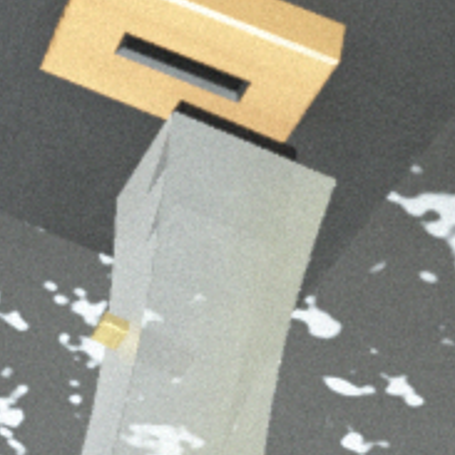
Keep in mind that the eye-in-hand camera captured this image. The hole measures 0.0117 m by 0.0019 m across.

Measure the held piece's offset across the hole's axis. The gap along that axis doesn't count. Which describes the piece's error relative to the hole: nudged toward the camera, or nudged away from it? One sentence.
It's nudged toward the camera.
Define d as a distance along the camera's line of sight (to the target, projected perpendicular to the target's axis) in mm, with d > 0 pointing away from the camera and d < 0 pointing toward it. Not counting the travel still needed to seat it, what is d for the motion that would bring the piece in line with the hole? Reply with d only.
1.8
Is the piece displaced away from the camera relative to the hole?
No
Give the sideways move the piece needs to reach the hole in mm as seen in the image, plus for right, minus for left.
-5.9 mm
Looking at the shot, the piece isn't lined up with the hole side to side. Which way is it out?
Right
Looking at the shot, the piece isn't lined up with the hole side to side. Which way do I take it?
Left
